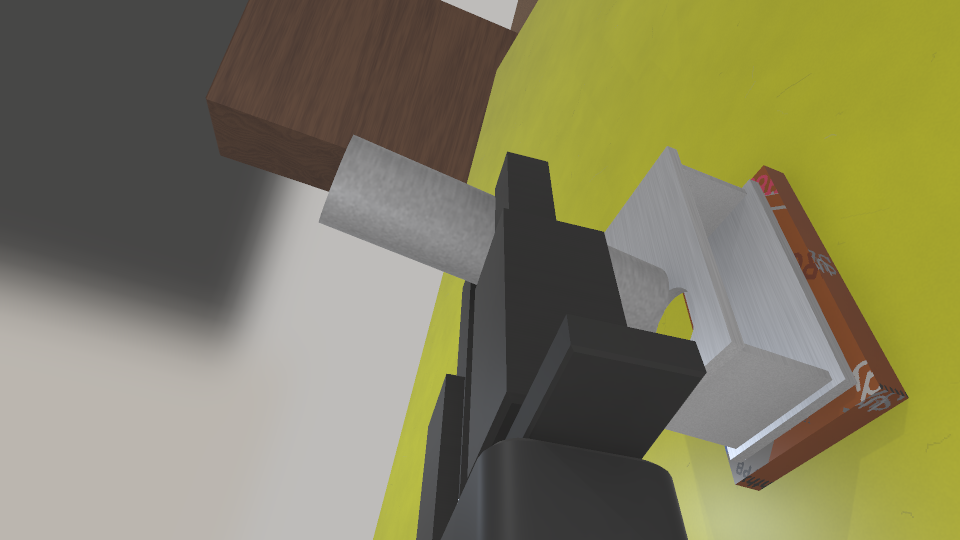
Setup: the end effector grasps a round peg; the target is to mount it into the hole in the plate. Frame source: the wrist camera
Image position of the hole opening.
[667, 328]
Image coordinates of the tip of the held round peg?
[642, 305]
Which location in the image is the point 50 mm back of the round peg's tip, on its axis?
[494, 244]
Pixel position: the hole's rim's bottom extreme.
[654, 368]
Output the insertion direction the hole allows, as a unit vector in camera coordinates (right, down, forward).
[0.93, 0.30, 0.22]
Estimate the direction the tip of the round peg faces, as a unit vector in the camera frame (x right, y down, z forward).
[0.90, 0.36, 0.23]
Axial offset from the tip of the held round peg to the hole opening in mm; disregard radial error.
6.8 mm
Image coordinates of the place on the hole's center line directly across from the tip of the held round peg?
[647, 321]
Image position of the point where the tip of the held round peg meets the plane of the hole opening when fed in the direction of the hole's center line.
[662, 312]
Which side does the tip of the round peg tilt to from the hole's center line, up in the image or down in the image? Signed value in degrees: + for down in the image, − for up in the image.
4
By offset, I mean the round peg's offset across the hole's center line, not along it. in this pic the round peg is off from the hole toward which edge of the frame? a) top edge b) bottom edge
a
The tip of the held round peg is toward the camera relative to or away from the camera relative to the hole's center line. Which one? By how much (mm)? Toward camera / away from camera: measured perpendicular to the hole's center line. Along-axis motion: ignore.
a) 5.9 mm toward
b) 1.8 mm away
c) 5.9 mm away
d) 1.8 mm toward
c
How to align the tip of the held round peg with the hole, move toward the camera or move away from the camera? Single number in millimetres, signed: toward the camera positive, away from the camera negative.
5.9
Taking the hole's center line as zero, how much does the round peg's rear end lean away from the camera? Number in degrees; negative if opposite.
-1
